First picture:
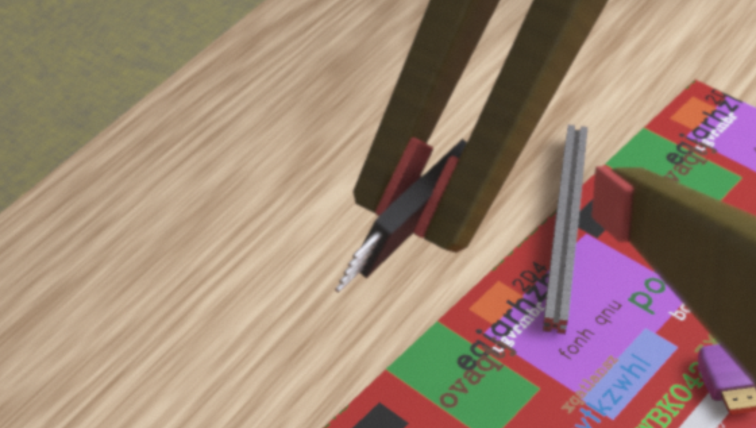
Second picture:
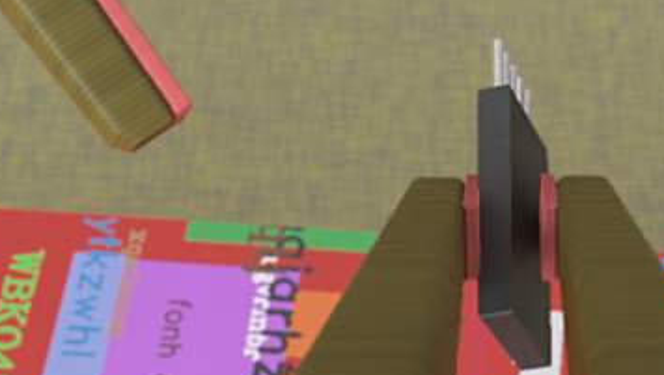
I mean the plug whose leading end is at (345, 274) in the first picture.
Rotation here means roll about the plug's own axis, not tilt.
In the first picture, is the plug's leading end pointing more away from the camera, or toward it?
toward

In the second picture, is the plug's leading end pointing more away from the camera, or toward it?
away

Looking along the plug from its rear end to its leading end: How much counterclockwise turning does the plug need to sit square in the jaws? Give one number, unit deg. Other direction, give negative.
-18

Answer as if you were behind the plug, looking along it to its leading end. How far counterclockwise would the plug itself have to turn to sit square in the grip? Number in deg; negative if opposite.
-18
